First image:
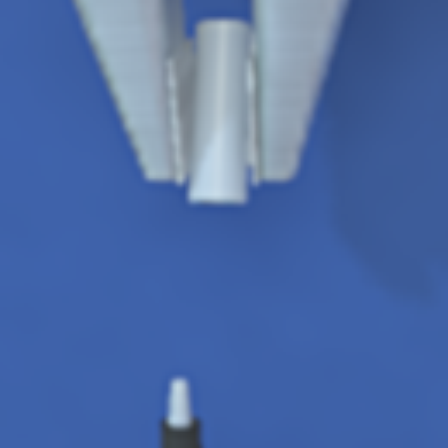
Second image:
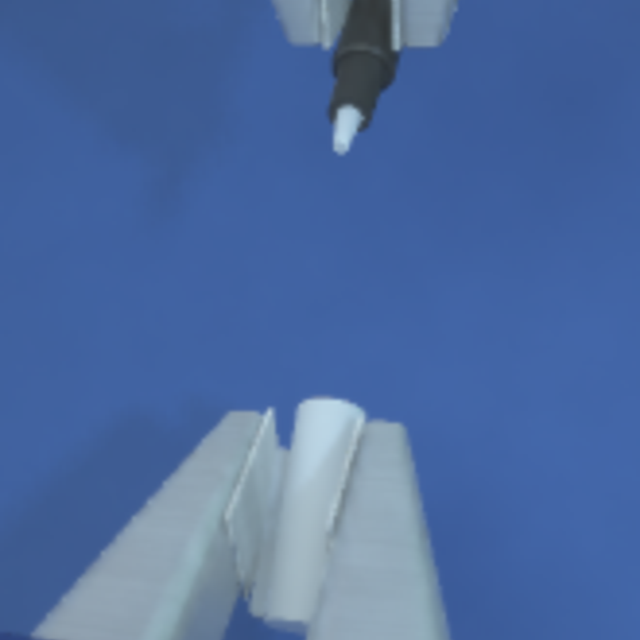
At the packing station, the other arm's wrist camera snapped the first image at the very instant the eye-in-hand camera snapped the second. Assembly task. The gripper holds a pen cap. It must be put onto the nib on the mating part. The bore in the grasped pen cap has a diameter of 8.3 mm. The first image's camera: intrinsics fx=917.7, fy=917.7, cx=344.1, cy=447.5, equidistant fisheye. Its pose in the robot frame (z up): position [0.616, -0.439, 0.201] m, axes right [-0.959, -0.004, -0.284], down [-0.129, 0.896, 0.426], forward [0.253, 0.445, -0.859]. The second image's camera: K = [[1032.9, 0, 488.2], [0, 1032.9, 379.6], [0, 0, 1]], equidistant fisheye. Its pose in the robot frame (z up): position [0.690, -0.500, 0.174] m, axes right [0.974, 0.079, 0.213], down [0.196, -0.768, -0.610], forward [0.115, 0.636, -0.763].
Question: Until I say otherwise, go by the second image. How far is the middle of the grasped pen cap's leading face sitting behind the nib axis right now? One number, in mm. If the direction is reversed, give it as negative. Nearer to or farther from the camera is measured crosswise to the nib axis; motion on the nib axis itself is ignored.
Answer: 29.1

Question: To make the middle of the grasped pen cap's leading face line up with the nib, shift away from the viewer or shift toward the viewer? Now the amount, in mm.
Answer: 29.1 mm toward

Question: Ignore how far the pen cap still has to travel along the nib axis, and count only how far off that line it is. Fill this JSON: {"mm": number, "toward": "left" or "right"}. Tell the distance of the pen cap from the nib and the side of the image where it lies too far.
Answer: {"mm": 8.2, "toward": "right"}

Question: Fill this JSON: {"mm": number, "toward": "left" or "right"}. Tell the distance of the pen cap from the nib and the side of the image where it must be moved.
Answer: {"mm": 8.2, "toward": "left"}

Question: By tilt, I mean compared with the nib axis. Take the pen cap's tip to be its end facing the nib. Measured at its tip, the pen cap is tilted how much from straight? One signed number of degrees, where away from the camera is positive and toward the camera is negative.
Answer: -8.6°
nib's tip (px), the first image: (179, 381)
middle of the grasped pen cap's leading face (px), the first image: (217, 201)
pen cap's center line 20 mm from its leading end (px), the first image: (221, 96)
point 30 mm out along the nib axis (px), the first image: (177, 193)
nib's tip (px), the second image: (340, 147)
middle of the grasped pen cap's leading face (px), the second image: (332, 411)
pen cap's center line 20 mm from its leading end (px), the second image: (313, 537)
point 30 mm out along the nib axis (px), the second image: (295, 311)
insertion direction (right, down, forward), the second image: [0.10, -0.83, 0.55]
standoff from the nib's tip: 25.8 mm
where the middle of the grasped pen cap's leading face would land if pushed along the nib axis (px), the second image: (361, 280)
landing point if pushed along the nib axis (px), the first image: (217, 336)

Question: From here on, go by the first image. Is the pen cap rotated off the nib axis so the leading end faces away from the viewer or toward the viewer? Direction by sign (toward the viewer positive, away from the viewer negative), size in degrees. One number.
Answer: 9.0

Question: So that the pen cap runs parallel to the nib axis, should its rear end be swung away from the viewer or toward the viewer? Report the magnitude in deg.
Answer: 9.0° toward
